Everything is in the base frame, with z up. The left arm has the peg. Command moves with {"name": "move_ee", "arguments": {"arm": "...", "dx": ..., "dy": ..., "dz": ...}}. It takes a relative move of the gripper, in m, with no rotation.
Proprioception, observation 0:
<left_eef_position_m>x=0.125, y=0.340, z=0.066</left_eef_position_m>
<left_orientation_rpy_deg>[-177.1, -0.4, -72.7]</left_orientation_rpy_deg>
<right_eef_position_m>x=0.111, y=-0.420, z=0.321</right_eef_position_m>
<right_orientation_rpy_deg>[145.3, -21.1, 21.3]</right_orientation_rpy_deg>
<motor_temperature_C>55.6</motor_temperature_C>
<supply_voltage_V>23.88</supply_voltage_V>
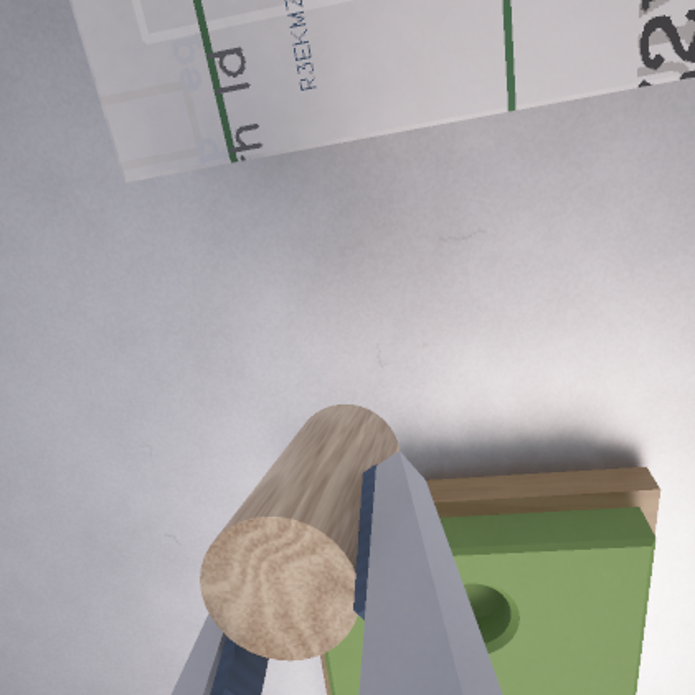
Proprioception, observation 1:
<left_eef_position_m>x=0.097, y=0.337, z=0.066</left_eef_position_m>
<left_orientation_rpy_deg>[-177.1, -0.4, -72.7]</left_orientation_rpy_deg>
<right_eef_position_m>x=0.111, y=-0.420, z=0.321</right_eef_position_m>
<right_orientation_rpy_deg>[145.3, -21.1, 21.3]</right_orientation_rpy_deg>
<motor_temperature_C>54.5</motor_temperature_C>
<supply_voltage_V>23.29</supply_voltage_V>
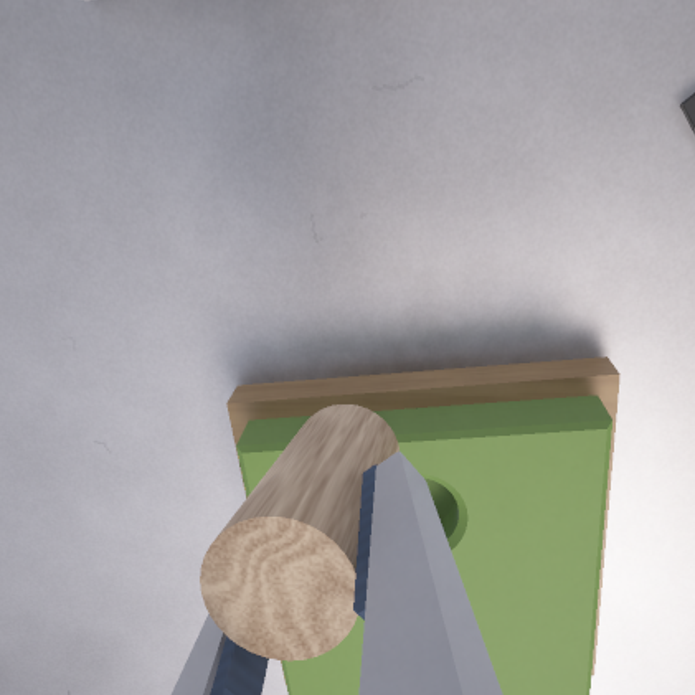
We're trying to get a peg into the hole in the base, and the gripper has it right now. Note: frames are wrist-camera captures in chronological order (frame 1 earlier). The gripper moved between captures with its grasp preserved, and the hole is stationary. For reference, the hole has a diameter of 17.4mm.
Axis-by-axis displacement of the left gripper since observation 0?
x=-0.028, y=-0.003, z=0.000
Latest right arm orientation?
[145.3, -21.1, 21.3]
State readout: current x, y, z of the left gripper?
x=0.097, y=0.337, z=0.066
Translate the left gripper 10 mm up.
{"name": "move_ee", "arguments": {"arm": "left", "dx": 0.000, "dy": 0.000, "dz": 0.010}}
